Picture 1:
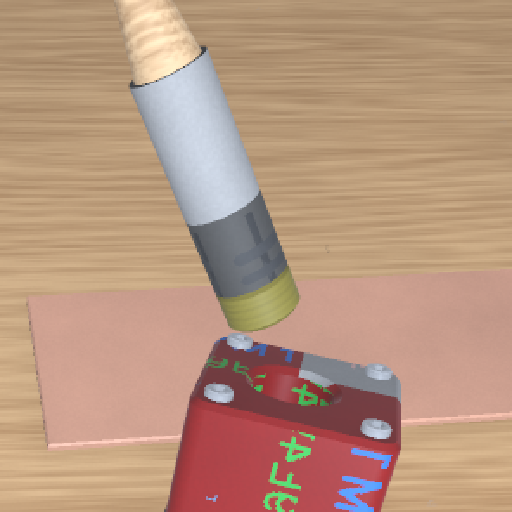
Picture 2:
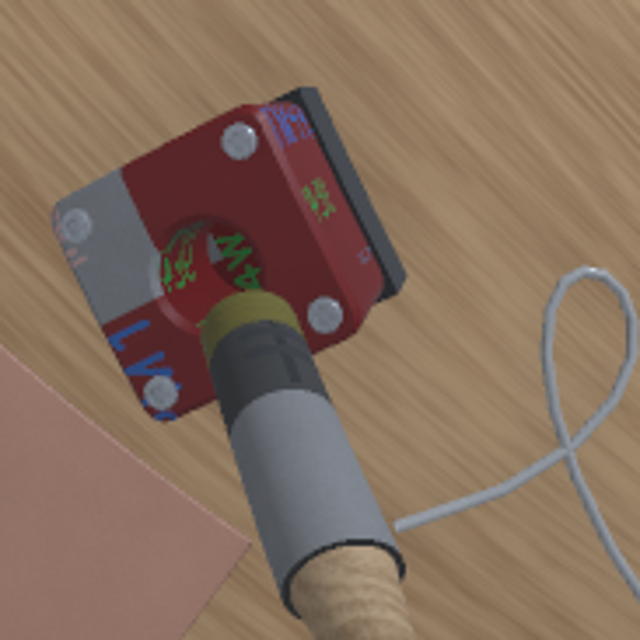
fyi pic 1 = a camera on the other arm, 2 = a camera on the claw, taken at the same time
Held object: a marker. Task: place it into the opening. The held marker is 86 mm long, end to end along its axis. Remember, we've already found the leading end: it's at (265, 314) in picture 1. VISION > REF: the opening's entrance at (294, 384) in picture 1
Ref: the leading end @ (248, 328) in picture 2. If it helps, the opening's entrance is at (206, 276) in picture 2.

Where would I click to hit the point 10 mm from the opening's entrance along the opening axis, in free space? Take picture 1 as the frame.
(305, 340)
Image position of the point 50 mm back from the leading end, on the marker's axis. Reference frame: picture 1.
(169, 72)
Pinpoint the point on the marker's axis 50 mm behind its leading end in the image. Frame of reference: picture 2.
(341, 577)
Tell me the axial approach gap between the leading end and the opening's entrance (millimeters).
16.1 mm
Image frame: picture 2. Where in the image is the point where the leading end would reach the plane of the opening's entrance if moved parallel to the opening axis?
(271, 306)
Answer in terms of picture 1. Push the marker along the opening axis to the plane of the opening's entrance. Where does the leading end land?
(247, 388)
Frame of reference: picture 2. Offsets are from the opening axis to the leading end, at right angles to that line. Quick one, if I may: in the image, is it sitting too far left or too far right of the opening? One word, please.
right
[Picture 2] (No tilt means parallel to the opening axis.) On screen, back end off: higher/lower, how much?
Lower, 23°
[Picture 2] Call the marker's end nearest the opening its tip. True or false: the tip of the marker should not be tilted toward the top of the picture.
True
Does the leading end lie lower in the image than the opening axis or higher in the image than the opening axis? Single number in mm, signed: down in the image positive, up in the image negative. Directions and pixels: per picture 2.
4.9
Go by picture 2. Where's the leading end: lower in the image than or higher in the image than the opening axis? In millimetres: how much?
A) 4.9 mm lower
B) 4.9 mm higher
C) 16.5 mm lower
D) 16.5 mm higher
A
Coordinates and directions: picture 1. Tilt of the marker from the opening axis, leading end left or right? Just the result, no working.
Right
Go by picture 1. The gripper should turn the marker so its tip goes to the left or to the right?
So the tip goes to the left.
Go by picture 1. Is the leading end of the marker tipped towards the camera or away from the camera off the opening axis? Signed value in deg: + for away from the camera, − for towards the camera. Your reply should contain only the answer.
12
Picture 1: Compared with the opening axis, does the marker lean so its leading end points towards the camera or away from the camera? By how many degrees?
Away, 12°
